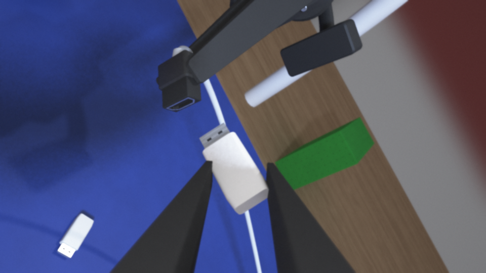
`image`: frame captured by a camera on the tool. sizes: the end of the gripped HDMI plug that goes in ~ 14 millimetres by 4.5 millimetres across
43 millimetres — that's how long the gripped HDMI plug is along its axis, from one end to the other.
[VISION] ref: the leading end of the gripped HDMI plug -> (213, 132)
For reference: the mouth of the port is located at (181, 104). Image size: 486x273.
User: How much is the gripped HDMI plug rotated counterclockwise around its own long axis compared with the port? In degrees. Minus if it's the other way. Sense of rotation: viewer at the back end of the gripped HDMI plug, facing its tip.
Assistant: -24

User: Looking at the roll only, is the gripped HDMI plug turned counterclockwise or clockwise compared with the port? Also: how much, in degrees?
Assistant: clockwise, 24°

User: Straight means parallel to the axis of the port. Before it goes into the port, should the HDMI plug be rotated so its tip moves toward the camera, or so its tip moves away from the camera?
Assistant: It should be rotated so its tip moves toward the camera.

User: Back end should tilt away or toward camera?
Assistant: away

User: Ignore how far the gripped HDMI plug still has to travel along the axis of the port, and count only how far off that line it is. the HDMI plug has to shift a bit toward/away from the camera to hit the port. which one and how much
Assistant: toward, 3.1 mm

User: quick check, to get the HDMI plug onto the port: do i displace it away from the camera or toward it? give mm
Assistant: toward the camera, 3.1 mm

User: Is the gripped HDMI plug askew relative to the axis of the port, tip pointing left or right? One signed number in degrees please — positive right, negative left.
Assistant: -18

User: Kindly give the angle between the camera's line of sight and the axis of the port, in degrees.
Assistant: 66°

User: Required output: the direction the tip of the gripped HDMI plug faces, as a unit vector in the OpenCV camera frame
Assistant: [-0.44, -0.68, 0.58]

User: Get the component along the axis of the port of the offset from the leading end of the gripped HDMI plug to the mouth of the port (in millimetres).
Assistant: 14.3 mm

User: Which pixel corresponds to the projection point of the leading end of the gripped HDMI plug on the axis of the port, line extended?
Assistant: (183, 132)

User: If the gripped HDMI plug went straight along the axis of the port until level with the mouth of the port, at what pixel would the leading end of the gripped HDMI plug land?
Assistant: (210, 105)

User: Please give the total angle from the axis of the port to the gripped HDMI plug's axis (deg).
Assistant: 30°
